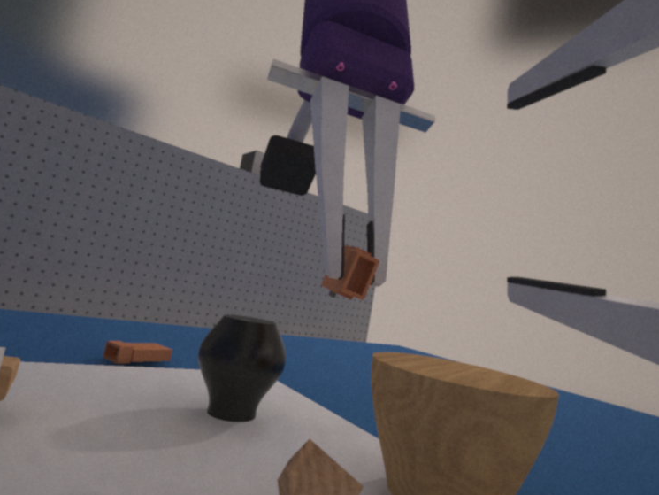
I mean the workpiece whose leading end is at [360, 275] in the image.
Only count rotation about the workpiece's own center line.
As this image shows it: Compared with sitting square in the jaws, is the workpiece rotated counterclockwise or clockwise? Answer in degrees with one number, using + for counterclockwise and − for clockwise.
-12
